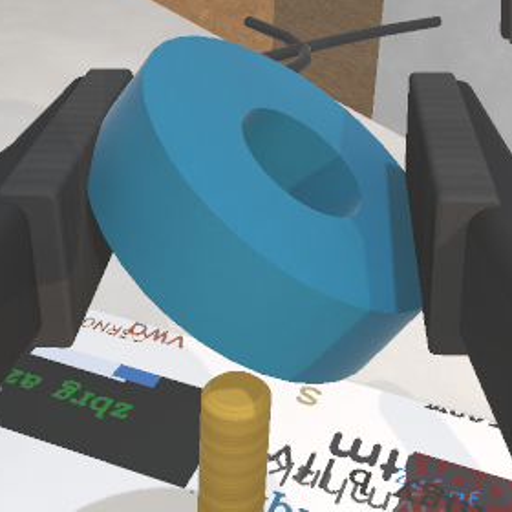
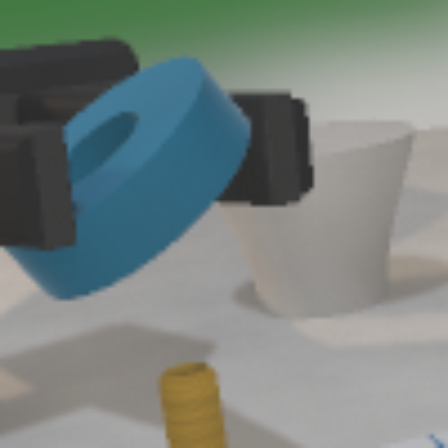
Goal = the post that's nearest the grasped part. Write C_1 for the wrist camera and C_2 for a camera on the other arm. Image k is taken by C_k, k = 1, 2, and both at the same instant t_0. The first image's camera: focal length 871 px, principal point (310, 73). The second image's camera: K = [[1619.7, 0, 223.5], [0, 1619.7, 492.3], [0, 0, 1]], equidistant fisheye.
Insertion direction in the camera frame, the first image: [-0.07, 0.94, 0.33]
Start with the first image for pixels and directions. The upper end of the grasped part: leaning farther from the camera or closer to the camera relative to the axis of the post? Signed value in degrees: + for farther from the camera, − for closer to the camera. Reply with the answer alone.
-9
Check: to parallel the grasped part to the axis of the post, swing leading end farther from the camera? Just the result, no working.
No
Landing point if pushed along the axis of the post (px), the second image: (169, 365)
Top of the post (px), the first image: (236, 388)
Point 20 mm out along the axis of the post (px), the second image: (171, 268)
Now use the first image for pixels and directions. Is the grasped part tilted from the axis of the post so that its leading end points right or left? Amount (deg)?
Left, 32°
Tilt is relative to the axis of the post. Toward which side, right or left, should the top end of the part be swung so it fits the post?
left
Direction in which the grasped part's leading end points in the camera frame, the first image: [-0.59, 0.72, 0.36]
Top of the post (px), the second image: (186, 369)
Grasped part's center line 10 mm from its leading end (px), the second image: (111, 166)
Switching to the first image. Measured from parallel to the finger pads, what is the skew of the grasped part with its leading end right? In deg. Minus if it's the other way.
-36
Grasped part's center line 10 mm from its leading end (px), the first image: (283, 183)
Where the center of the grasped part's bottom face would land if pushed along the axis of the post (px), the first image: (233, 413)
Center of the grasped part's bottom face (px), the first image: (242, 230)
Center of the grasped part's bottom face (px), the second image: (144, 203)
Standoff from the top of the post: 32.2 mm
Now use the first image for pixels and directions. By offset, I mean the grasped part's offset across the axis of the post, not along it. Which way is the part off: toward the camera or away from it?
Toward the camera, 5.8 mm.
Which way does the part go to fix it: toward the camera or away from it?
Away from the camera, 5.8 mm.
